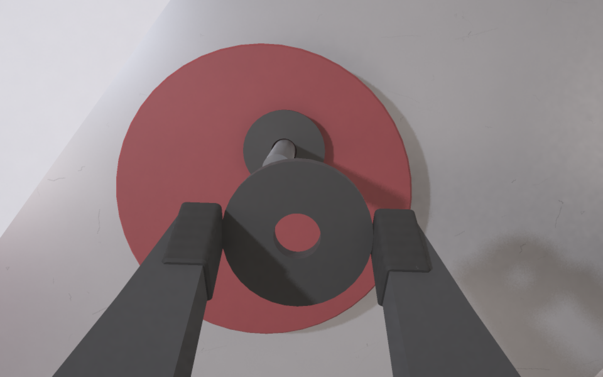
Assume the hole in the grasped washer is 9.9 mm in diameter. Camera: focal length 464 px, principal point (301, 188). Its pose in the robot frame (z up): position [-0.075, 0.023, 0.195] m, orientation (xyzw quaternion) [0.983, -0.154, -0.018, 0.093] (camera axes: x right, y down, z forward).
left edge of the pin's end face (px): (262, 168)
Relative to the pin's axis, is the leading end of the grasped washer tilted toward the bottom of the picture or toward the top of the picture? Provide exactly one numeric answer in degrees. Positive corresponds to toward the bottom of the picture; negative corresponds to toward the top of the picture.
-2
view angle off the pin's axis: 9 deg
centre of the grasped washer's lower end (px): (297, 230)
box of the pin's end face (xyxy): [262, 154, 291, 183]
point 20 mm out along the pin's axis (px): (272, 180)
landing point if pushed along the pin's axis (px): (299, 196)
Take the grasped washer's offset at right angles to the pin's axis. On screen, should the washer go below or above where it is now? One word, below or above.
above
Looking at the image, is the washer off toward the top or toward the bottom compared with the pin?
It's off toward the bottom of the image.
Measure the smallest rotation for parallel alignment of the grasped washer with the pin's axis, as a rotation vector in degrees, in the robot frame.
[-1, 2, 0]
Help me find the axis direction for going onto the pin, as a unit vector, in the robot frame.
[0.00, 0.00, -1.00]
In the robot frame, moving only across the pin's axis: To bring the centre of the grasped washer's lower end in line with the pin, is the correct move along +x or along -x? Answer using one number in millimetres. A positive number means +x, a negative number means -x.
-3.7
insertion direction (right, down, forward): [0.01, -0.19, 0.98]
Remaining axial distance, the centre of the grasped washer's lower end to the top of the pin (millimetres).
Unclear from nearly end-on: about 32 to 46 mm. A side view would help.
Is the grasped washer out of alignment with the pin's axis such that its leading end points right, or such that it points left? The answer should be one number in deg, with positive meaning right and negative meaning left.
1
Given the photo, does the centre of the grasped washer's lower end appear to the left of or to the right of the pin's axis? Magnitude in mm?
right, 6.5 mm
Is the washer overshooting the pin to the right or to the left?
right
